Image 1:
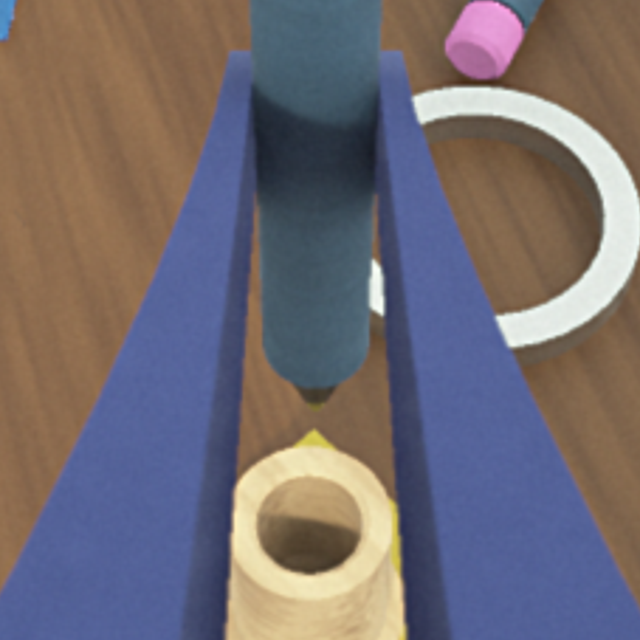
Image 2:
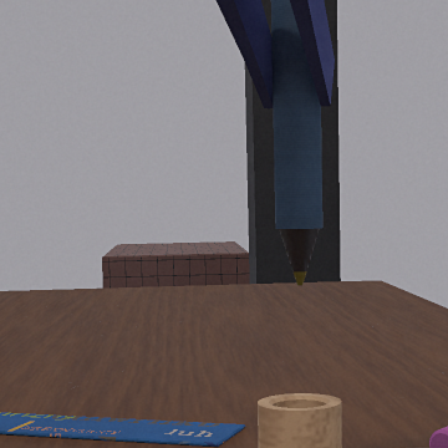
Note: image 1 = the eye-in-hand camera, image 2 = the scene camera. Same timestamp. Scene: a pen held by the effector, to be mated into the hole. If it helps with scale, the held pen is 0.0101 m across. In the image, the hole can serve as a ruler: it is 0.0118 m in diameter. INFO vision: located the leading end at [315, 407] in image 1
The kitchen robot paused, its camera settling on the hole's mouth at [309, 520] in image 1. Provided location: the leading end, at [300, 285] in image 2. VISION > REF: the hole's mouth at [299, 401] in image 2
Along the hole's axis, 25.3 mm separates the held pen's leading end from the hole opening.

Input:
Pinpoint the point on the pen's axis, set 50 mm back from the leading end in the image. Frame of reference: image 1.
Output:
[315, 90]
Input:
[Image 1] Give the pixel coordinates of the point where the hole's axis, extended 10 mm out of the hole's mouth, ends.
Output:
[309, 477]
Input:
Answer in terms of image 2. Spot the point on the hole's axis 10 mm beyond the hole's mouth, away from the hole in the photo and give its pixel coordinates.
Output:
[298, 356]
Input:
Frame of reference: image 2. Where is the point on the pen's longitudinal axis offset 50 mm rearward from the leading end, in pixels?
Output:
[296, 46]
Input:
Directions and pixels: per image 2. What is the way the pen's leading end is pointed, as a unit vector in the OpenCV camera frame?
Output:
[0.02, 0.99, 0.10]
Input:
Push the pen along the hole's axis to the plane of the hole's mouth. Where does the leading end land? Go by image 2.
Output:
[302, 402]
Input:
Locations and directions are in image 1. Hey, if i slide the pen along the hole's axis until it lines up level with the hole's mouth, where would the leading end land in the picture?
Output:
[315, 524]
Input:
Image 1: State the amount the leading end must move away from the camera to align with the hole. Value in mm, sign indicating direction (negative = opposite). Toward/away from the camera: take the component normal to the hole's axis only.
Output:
+0.5
